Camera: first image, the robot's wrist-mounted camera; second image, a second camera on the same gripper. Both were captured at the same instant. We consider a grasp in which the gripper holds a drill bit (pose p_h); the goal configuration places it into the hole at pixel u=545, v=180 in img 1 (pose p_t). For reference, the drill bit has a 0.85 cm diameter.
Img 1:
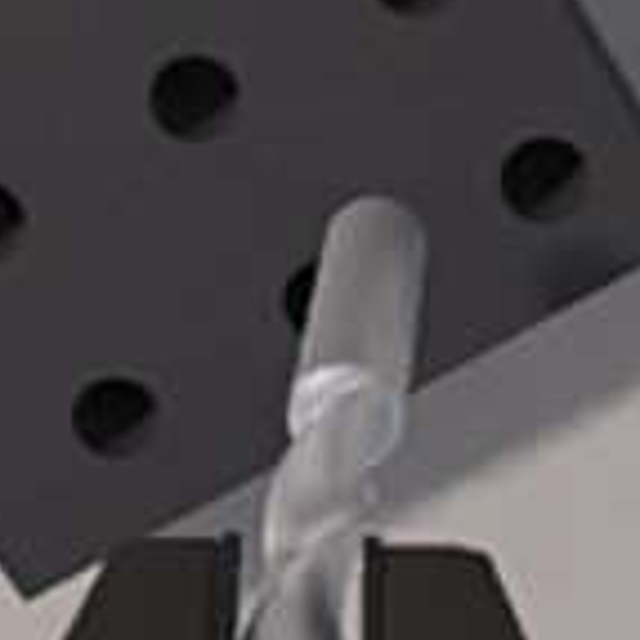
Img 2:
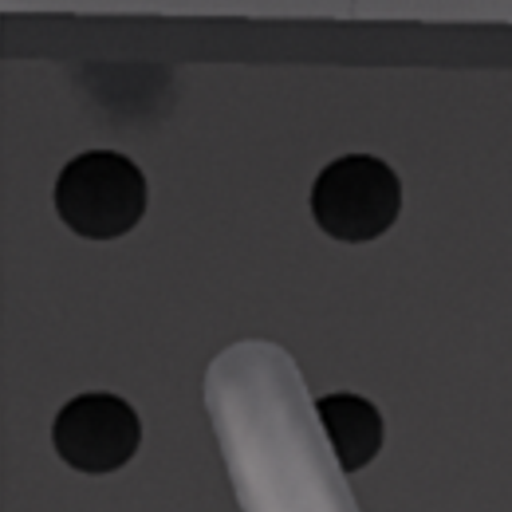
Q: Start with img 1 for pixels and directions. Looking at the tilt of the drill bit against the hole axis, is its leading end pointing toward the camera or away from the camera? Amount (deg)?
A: away, 1°
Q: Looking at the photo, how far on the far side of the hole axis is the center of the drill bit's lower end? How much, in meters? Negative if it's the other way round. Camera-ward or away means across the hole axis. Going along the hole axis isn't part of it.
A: -0.005
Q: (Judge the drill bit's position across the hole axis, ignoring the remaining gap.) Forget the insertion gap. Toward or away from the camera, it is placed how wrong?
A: Too much toward the camera
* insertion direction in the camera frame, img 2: [-0.09, -0.40, 0.91]
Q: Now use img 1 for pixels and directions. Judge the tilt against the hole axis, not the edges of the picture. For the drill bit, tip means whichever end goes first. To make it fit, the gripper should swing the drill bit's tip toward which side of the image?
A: Left
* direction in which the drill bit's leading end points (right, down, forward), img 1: [0.07, -0.26, 0.96]
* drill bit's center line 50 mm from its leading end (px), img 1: (326, 528)
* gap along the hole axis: 0.020 m
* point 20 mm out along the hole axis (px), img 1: (562, 267)
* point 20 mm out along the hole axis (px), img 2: (110, 262)
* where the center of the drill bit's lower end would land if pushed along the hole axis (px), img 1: (374, 153)
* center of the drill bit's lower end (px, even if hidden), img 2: (250, 380)
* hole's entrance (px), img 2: (101, 195)
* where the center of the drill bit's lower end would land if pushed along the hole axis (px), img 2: (229, 304)
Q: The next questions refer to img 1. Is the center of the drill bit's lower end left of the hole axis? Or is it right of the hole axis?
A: left
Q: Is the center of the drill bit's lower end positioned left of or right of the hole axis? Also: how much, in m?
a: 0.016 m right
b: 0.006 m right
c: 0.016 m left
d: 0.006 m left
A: c
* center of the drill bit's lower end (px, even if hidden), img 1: (376, 239)
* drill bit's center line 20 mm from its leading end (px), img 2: (289, 484)
